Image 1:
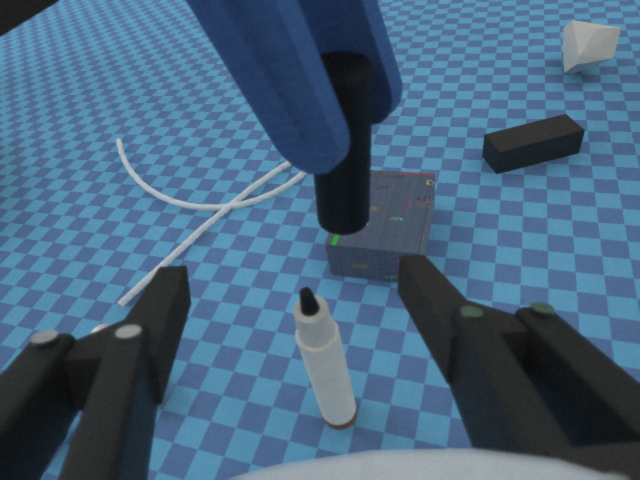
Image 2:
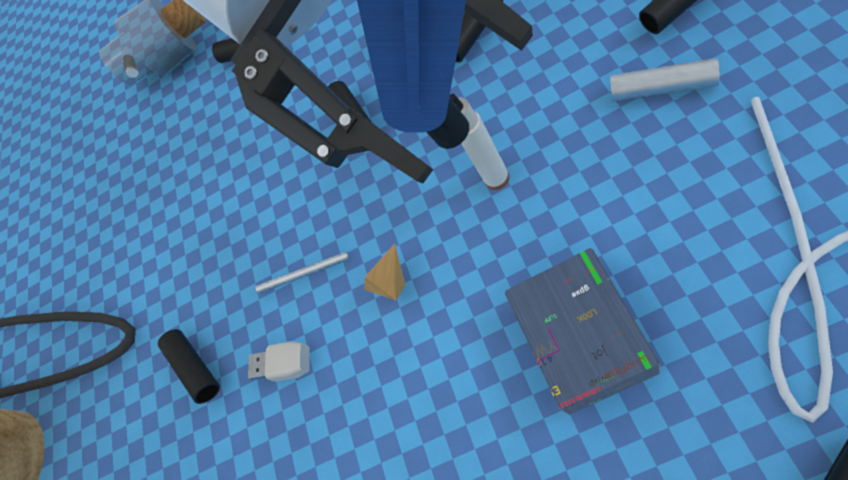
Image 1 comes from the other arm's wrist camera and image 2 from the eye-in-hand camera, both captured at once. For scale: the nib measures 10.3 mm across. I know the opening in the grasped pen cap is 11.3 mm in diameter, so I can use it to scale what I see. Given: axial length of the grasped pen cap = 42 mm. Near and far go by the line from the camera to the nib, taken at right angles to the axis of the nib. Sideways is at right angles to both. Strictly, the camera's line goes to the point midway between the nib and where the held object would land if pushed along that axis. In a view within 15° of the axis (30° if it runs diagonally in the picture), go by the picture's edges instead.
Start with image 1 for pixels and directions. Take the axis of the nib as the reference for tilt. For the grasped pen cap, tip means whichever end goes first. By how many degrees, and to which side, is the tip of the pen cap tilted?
5° to the left
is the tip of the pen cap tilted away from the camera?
yes
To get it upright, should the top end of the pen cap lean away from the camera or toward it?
away
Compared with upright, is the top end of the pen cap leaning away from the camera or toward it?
toward
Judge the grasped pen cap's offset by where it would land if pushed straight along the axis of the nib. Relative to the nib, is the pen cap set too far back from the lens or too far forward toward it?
Too far back from the lens, 16.5 mm.
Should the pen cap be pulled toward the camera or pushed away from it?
pulled
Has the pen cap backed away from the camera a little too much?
Yes
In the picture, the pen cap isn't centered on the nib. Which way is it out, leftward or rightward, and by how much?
Rightward, 13.8 mm
